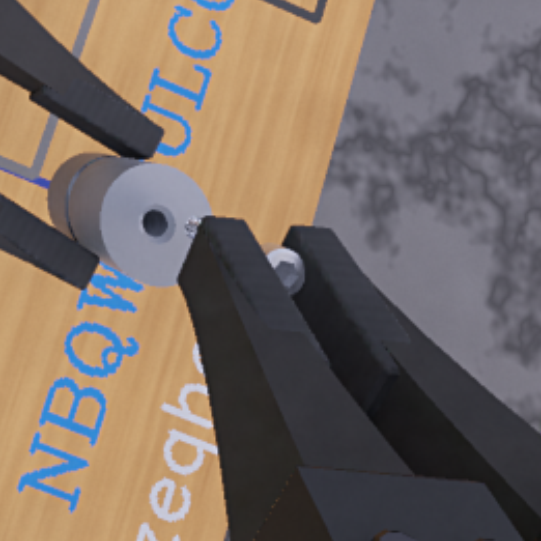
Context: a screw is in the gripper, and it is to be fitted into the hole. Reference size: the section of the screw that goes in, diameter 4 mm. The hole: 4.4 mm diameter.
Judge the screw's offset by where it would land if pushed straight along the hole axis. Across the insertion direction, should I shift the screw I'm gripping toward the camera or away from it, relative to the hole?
I should shift it toward the camera.
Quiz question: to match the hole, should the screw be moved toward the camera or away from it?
Toward it
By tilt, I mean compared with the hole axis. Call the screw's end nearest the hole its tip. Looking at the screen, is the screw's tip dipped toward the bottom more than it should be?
No
